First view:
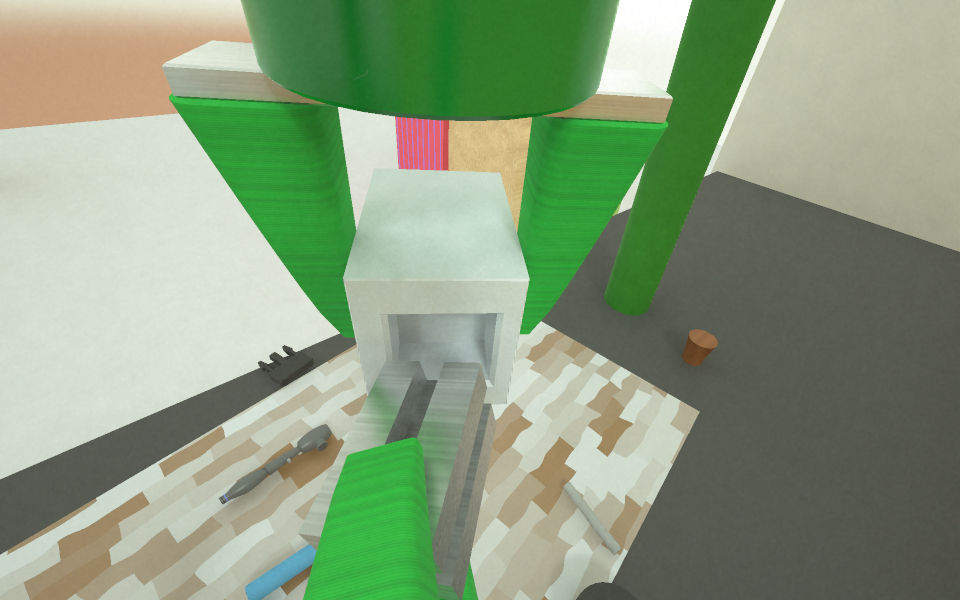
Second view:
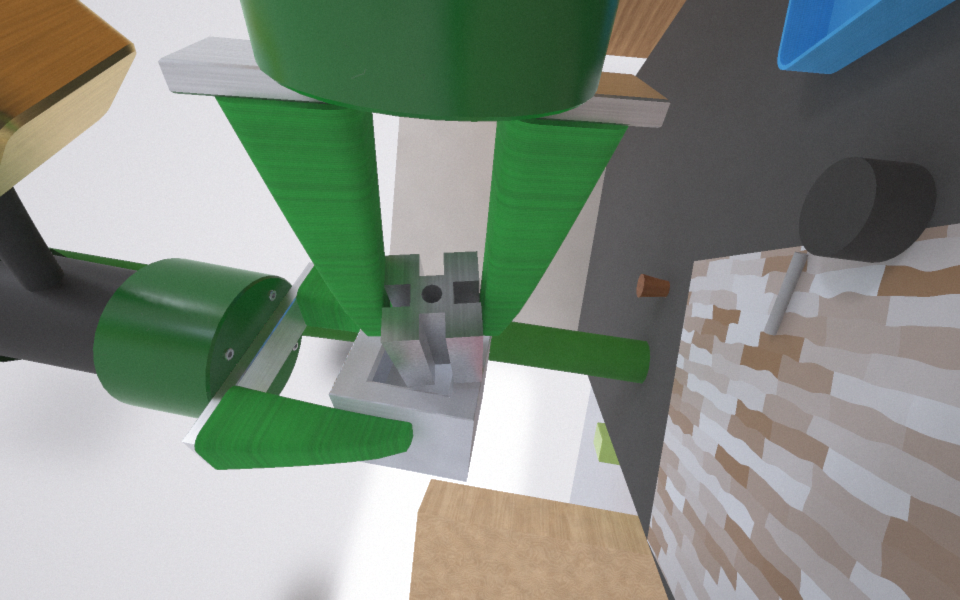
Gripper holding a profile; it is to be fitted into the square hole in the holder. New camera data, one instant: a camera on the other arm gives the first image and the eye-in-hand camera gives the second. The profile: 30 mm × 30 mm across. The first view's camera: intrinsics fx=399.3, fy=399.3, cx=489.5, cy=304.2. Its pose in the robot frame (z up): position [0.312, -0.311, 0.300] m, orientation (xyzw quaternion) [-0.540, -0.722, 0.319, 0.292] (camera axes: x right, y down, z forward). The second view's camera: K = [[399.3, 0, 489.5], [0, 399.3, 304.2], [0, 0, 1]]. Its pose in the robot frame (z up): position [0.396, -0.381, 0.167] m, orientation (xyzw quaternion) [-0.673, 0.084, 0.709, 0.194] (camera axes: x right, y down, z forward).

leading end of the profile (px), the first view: x=443, y=393
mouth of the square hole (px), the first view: x=443, y=354
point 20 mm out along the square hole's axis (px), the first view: x=444, y=409
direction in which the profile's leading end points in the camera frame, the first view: [0.18, -0.63, 0.75]
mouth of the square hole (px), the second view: x=419, y=354
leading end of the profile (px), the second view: x=443, y=349
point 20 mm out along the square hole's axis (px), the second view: x=417, y=325
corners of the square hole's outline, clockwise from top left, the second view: x=395, y=320, x=463, y=332, x=447, y=393, x=371, y=379
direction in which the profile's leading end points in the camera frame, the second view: [-0.03, 0.44, 0.90]
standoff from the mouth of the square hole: 7.2 mm
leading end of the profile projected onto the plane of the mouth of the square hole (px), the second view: x=443, y=358
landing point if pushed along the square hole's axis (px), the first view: x=443, y=375

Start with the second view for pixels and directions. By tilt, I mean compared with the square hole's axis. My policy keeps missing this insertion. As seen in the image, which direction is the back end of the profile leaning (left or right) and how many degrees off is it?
Left, 5.0 degrees

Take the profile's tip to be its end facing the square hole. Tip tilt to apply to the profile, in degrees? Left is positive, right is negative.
+5.0°

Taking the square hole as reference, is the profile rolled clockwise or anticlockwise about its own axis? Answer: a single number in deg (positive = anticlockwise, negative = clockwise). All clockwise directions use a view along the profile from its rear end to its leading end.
+14.1

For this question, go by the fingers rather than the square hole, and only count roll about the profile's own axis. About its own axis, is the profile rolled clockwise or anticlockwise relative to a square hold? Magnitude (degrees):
anticlockwise, 1.0°

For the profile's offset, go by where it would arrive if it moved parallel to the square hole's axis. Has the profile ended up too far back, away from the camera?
No

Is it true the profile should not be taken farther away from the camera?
No

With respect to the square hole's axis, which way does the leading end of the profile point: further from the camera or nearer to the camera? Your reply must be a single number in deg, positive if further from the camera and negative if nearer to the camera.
+15.4

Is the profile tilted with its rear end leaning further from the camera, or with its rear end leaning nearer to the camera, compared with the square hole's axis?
nearer

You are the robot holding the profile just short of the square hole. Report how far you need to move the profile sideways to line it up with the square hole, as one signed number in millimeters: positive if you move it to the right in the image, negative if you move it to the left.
-10.3 mm
